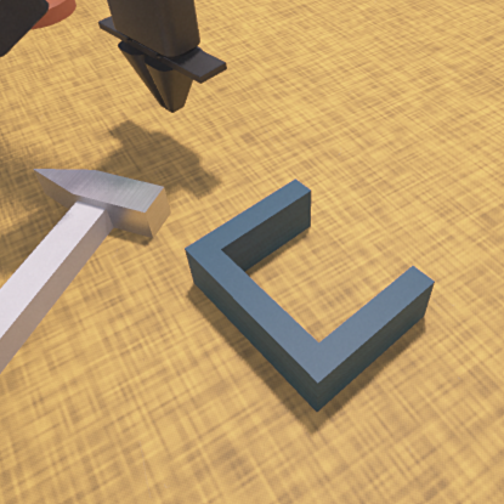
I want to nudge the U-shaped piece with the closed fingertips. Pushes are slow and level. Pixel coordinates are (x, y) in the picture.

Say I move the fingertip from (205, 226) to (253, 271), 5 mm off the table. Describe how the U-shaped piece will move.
It slides along with almost no turn.
